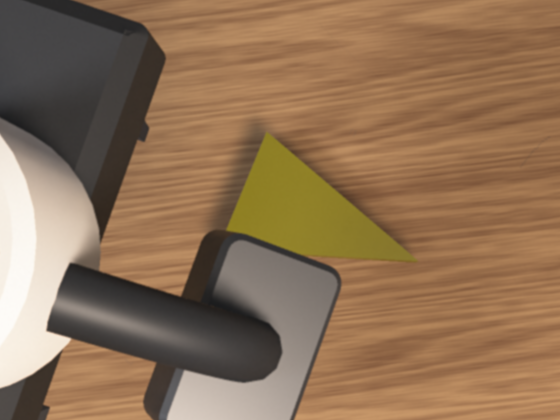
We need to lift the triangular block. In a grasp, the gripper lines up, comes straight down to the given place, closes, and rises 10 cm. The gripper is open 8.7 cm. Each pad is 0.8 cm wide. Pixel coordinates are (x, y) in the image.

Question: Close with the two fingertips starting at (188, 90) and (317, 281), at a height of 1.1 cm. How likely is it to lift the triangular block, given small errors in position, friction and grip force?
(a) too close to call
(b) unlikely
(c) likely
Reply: a
